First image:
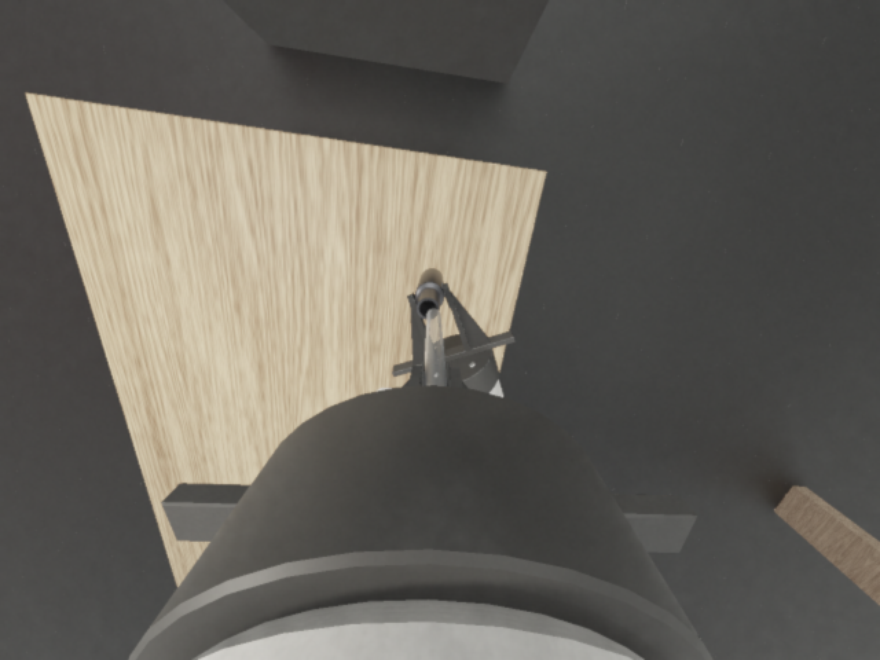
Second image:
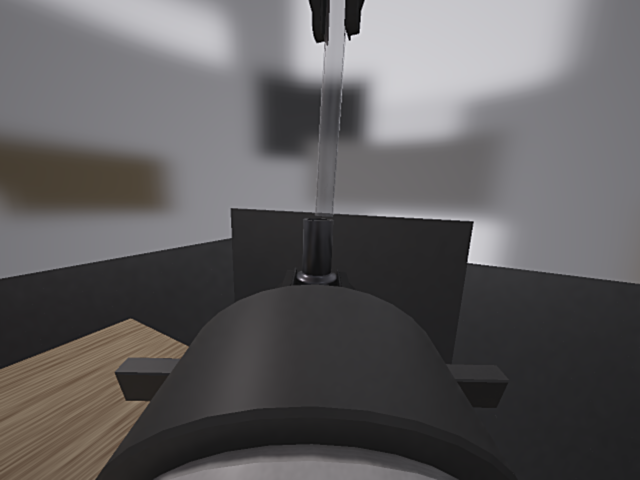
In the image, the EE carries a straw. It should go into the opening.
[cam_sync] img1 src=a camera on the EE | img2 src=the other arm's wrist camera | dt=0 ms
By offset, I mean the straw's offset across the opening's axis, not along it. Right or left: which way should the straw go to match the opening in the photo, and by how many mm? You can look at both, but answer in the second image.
Left, 3.0 mm
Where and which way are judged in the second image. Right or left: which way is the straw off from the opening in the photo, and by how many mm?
Right, 3.0 mm
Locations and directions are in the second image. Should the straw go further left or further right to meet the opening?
left
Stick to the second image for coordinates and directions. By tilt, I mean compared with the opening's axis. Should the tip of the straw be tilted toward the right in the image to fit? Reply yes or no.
yes
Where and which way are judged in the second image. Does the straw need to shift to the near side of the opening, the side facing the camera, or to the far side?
far
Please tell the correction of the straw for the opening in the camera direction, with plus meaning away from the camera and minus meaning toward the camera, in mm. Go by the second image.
+5.2 mm
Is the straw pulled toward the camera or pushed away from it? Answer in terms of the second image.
pulled
